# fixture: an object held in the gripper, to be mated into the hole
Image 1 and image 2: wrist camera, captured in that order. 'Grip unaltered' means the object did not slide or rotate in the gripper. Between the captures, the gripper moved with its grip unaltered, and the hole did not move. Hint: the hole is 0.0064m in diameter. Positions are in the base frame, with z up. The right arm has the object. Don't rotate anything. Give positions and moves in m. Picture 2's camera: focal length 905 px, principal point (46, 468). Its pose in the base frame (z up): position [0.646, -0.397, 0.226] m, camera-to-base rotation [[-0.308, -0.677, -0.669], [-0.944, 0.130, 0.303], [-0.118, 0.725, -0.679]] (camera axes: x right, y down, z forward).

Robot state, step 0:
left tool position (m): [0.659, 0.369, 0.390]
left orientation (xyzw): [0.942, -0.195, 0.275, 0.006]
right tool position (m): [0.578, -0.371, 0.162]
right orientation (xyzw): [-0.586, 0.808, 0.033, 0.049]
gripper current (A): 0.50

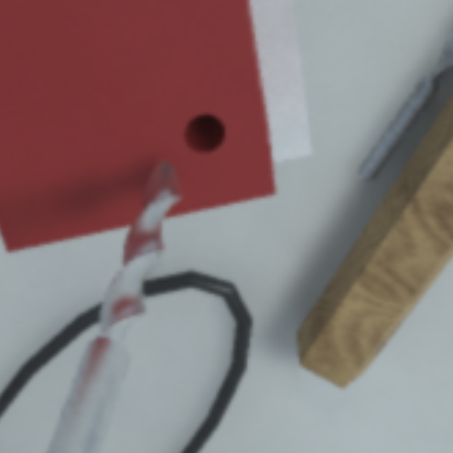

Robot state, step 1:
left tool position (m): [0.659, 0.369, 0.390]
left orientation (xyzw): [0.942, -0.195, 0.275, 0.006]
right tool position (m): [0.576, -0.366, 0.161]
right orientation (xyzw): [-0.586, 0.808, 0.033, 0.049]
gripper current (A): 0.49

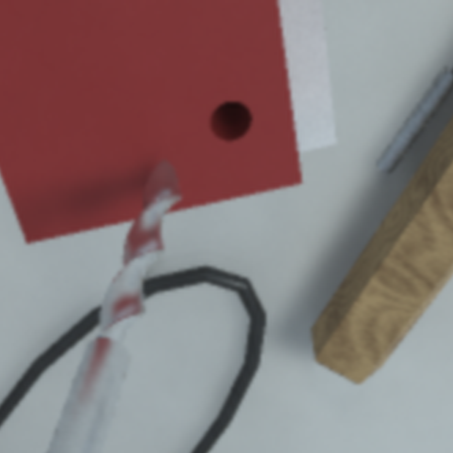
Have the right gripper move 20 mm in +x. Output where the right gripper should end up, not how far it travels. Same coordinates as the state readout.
[0.596, -0.366, 0.161]
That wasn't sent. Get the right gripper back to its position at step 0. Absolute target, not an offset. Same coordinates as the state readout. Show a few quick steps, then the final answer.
Now at [0.576, -0.366, 0.161]
Move by [0.002, -0.005, 0.001]
x: 0.576 + 0.002 = 0.578
y: -0.366 - 0.005 = -0.371
z: 0.161 + 0.001 = 0.162
Answer: [0.578, -0.371, 0.162]
